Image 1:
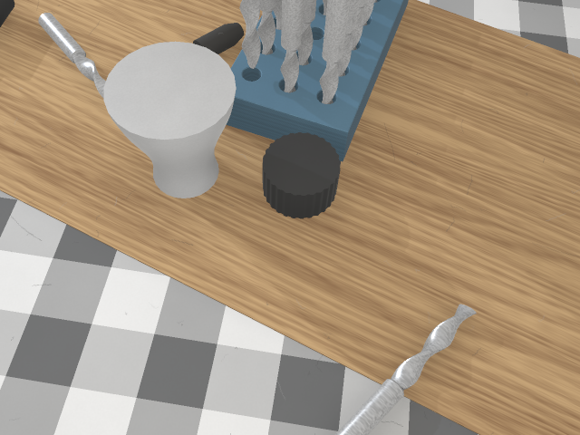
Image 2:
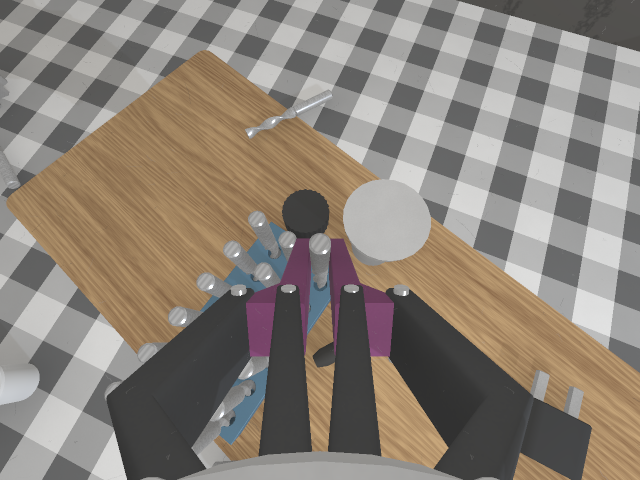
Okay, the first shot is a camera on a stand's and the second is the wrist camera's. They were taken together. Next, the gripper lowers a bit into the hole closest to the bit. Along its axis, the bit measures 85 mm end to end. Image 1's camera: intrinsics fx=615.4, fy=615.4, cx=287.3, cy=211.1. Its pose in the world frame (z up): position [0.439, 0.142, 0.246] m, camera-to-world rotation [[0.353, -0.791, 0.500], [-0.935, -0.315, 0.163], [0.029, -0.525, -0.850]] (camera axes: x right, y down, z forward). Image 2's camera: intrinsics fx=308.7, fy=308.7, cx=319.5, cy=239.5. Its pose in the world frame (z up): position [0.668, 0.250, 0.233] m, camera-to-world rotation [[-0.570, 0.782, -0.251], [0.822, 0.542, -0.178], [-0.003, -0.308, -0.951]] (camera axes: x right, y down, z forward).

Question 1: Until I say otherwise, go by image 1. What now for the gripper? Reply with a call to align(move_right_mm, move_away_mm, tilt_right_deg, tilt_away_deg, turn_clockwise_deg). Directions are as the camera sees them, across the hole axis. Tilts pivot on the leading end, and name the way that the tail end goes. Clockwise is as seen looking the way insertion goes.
align(-0.1, 0.0, 0, 0, 0)
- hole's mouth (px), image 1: (251, 73)
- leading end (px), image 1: (251, 62)
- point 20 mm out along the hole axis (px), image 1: (250, 42)
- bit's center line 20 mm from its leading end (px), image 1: (250, 29)
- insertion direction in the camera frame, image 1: [-0.03, 0.53, 0.85]
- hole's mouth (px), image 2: (320, 283)
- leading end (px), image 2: (320, 281)
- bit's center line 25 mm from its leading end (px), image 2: (320, 274)
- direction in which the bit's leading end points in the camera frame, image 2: [0.00, 0.31, 0.95]
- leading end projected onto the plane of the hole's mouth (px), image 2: (320, 283)
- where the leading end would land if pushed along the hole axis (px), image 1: (252, 73)

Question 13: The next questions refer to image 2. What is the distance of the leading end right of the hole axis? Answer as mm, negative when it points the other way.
-0.1
